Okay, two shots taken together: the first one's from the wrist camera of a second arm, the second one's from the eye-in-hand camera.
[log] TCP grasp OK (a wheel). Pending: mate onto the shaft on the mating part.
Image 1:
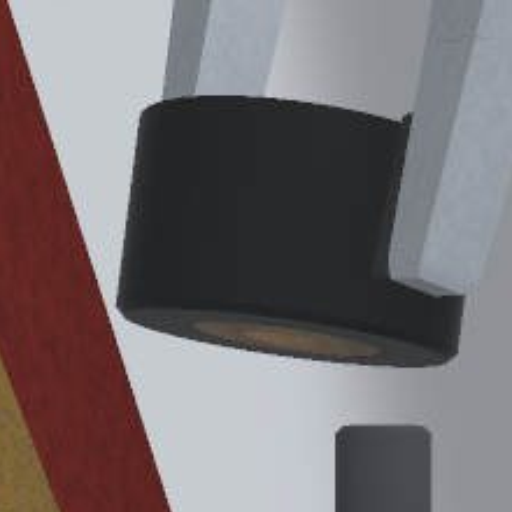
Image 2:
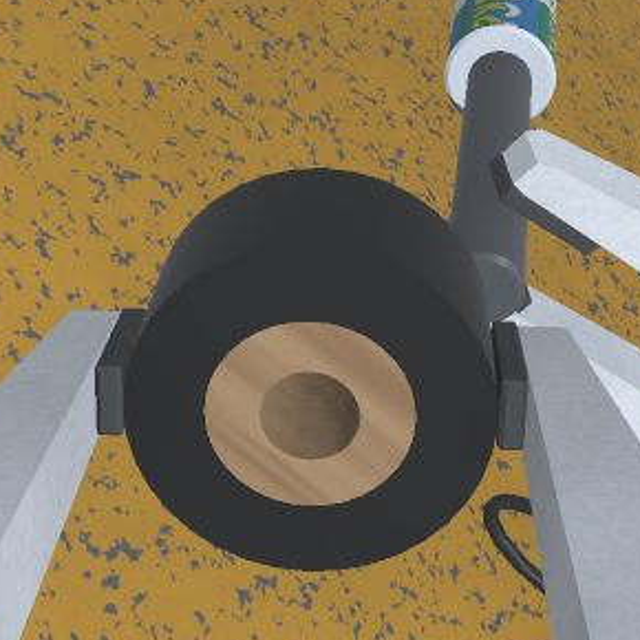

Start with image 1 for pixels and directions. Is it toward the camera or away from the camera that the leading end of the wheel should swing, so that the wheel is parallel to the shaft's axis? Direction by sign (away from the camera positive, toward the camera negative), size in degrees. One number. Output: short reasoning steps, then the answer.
Leading end at [287, 340]
10 mm back along its center line: [300, 240]
If it were straight, that would be at [287, 239]
The difference has a component of 0.0 px toward the camera
At about 1.83 px/mm, that's 0.0 / 1.83 = 0.0 mm
Its tail end leans asin(0.0 / 10) = 0° that way
Final answer: 0

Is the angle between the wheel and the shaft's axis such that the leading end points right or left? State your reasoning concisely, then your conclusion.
Leading end at [287, 340]
10 mm back along its center line: [300, 240]
If it were straight, that would be at [287, 239]
The difference has a component of 12.8 px right
At about 10.05 px/mm, that's 12.8 / 10.05 = 1.3 mm
Its tail end leans asin(1.3 / 10) = 7° that way, so its leading end points left
Final answer: Left

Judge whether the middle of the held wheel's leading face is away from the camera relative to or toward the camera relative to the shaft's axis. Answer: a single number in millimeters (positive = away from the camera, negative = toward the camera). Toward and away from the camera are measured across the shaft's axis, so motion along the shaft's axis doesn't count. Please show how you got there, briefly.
Image 1: leading end at [287, 340], shaft at [383, 426]
Image 2: leading end at [321, 321], shaft at [483, 291]
Let g be the gap along the axis, d the offset away from image 1's camera, and s the offset to the right in image 1
s ≈ -9.2 mm
In image 1 it looks 8.6 mm out along the axis: 1.0 g - 0.06 d = 8.6
In image 2 it looks -16.2 mm across the axis (right is positive): -0.8 d + 0.6 s = -16.2
Solving: g = 9.4 mm, d = 13.4 mm
Final answer: 13.4
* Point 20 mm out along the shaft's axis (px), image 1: [383, 209]
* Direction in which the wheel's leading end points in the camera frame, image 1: [-0.13, 0.99, 0.01]
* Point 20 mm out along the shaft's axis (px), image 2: [475, 398]
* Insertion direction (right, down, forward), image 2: [0.11, -0.51, 0.85]
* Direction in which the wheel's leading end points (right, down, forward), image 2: [0.03, -0.42, 0.90]
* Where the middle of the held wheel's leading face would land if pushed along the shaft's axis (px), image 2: [332, 274]
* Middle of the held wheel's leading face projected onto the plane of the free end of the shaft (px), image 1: [287, 435]
